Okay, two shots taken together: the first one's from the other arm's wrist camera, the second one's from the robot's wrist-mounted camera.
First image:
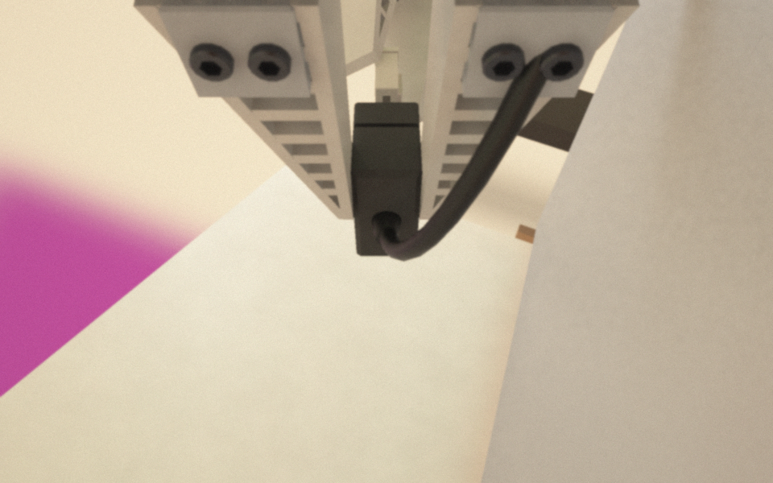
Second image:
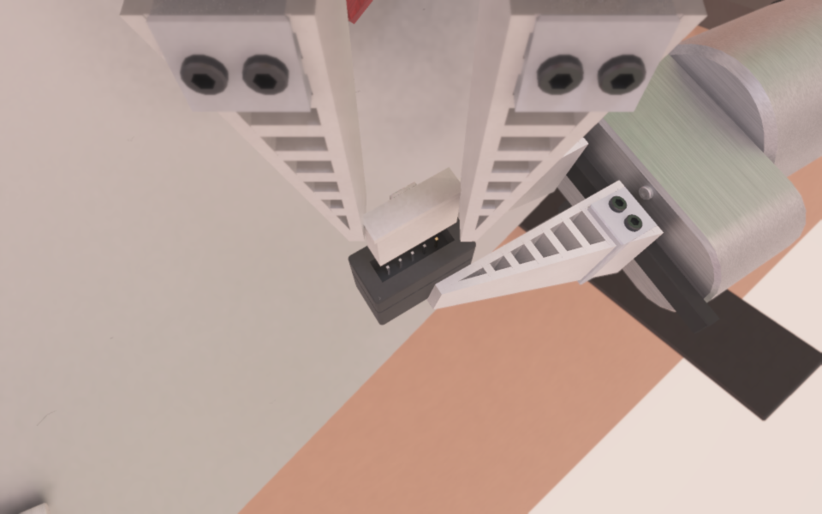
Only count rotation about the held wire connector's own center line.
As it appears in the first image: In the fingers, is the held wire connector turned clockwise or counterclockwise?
clockwise
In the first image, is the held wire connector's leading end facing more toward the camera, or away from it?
toward
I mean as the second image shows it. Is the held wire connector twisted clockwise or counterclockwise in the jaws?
counterclockwise
